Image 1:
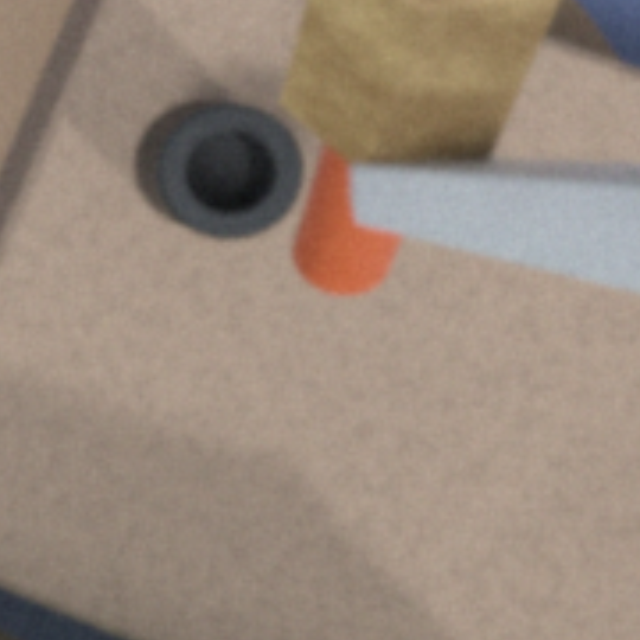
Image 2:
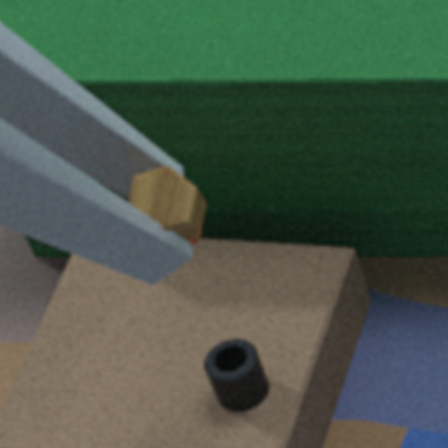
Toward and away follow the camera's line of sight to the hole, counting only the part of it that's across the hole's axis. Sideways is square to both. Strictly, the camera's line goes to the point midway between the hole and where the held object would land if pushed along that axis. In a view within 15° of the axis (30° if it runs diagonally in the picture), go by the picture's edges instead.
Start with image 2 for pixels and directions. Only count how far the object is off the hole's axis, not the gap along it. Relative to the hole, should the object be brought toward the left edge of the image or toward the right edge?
It should be brought toward the left edge.

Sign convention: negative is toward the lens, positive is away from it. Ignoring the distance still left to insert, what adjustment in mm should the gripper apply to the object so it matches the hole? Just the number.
-3

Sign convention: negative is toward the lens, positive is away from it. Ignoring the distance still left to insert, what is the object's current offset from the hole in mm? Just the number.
3

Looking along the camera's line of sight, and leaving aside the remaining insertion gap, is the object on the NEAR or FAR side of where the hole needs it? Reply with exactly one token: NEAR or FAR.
FAR

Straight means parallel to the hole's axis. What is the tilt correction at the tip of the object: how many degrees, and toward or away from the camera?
34° toward the camera
